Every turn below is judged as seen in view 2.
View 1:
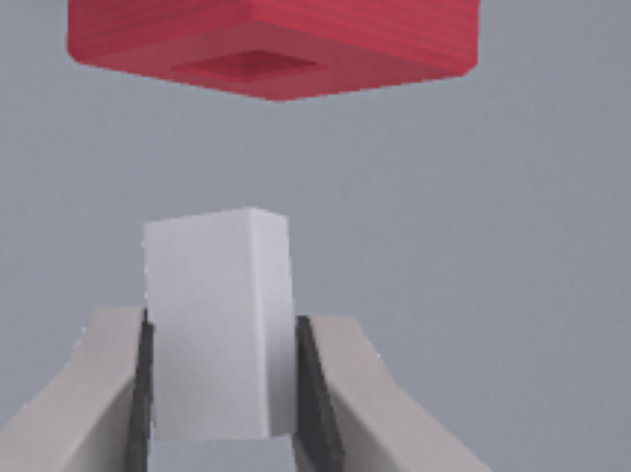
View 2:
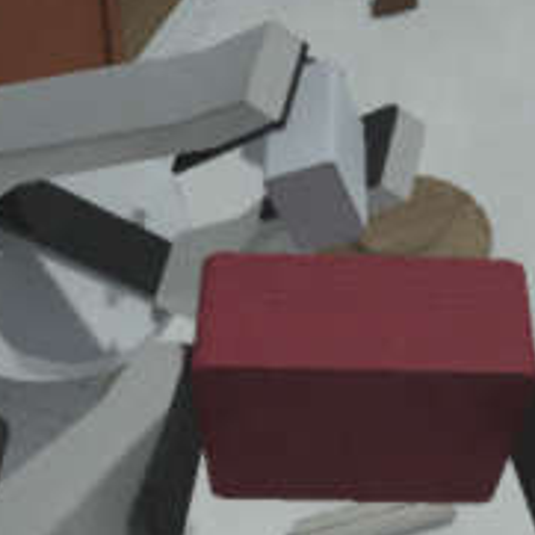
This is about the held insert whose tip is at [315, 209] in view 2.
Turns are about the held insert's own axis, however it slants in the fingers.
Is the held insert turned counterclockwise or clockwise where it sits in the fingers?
clockwise
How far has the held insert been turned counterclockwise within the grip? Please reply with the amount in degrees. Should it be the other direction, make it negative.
-29
